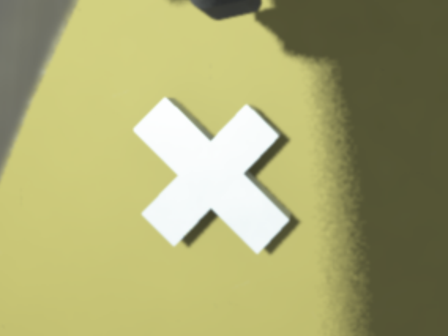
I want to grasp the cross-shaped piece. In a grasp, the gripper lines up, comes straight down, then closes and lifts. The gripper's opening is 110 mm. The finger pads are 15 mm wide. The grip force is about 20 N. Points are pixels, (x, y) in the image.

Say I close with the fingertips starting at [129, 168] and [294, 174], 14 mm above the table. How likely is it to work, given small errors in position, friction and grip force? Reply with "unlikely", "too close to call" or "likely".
likely
